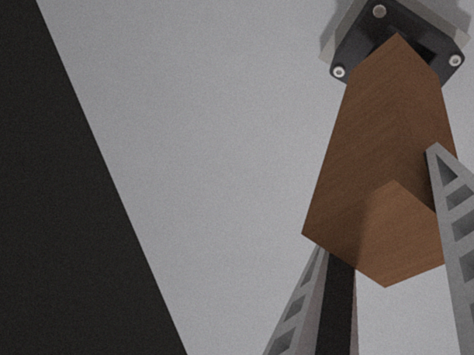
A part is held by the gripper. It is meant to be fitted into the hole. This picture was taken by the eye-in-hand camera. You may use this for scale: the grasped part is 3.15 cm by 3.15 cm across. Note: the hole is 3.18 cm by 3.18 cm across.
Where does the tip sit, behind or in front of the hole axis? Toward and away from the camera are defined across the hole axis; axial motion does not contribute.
in front
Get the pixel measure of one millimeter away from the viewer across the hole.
1.6
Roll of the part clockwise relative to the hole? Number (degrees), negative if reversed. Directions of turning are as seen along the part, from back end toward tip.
13
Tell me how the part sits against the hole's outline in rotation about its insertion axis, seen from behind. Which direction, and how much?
Clockwise, 13 degrees
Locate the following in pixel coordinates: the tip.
(394, 73)
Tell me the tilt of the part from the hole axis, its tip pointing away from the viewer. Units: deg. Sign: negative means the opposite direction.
-2
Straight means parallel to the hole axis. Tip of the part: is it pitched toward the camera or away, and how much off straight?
Toward, 2°
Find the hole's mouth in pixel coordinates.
(397, 62)
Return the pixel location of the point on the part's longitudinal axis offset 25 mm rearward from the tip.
(393, 101)
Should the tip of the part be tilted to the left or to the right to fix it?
The tip should be tilted to the left.
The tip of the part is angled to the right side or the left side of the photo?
It is angled to the right side.
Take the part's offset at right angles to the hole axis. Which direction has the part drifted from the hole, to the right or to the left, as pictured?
It has drifted to the left.
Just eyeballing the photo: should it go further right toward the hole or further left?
It should go further right.
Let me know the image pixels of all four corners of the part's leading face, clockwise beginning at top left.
(350, 70), (397, 32), (438, 75), (391, 108)
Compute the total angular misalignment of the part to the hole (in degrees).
5
